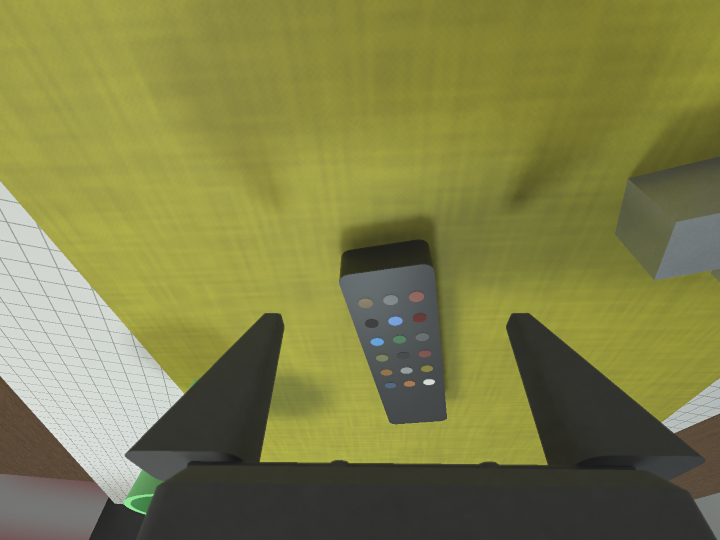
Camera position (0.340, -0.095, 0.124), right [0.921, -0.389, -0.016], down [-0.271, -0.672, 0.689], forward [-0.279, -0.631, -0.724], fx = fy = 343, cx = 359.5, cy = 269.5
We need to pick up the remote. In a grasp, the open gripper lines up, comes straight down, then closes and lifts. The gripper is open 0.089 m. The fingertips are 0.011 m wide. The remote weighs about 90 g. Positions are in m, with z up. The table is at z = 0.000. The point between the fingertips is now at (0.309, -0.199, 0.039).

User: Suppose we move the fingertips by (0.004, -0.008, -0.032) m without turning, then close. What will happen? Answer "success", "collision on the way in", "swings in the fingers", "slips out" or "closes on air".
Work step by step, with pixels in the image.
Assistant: Open fingertips: (310, 275) and (497, 274)
Their height above the table: 0.006 m
Way in: clear.
The fingers overlap it by 0.011 m from their tips.
Width at the pads: 0.043 m
Once gripped, the pads press on it about 5° from head-on.
Weight: about 90 g
Center of mass: (404, 354), 0.065 m horizontally from the middle of where it's gripped
The pads can hold that.
Answer: success

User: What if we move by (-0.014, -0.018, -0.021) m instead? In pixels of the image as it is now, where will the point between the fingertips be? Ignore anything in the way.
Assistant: (377, 313)

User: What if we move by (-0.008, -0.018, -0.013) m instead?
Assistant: (389, 322)

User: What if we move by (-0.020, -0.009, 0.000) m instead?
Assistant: (357, 343)

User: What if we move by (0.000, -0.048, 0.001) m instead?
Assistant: (427, 380)

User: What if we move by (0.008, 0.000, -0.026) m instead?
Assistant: (408, 270)
